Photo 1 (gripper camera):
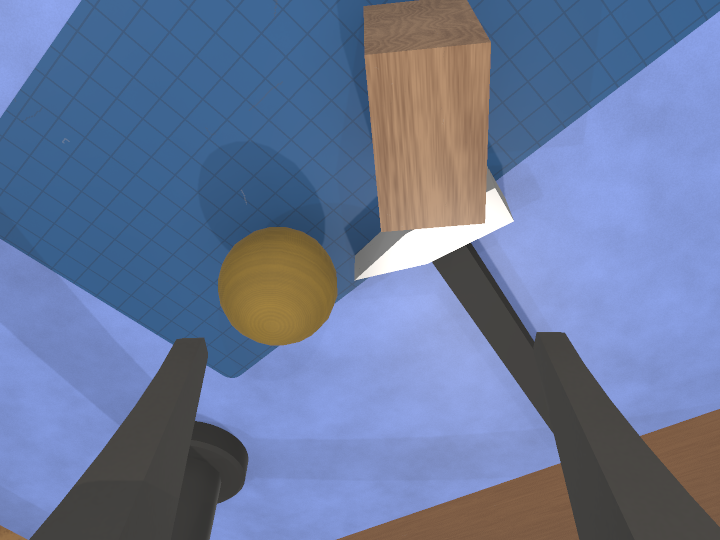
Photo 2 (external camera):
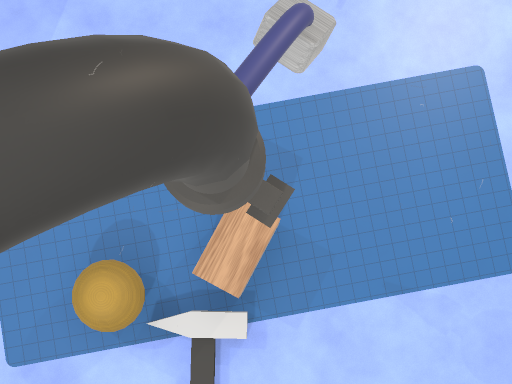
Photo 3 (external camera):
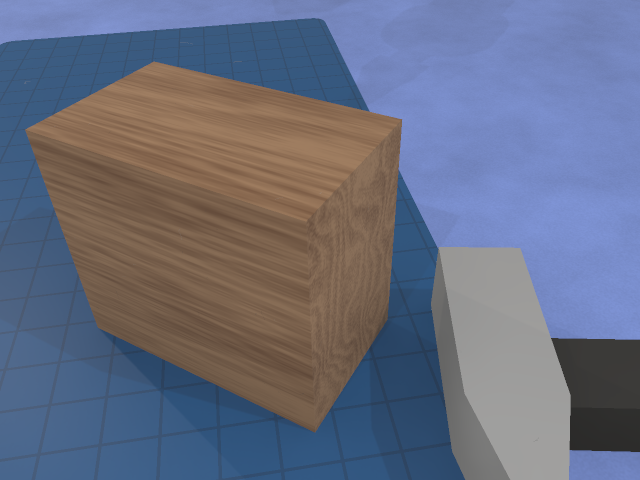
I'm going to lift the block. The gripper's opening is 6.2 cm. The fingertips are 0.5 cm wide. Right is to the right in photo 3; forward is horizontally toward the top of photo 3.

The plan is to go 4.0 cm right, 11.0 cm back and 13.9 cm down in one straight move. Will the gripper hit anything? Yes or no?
No
